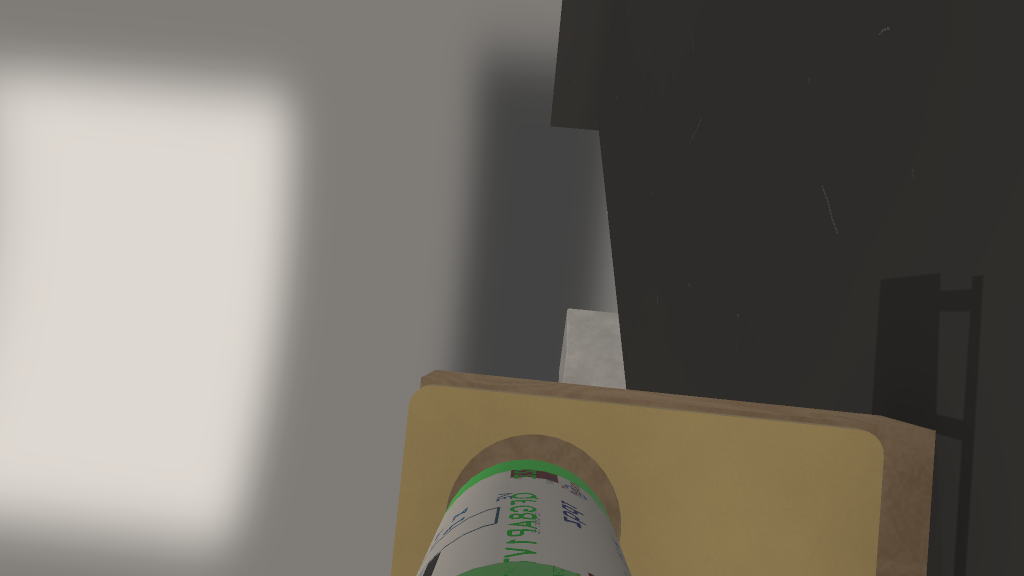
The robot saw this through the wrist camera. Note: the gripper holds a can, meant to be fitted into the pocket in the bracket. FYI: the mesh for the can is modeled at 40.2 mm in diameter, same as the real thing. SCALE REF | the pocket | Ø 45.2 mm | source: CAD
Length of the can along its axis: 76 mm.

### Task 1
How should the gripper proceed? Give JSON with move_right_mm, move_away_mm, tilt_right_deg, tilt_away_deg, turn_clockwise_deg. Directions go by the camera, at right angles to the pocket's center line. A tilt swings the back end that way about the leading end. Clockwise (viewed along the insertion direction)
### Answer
{"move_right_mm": 1.5, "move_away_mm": 0.2, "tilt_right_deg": 0, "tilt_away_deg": 0, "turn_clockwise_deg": 0}
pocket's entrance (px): (532, 523)
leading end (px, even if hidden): (526, 546)
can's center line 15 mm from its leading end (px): (525, 573)
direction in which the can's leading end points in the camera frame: [0.04, 0.05, 1.00]
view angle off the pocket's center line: 18°
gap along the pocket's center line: 16 mm
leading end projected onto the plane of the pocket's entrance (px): (527, 522)
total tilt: 0°
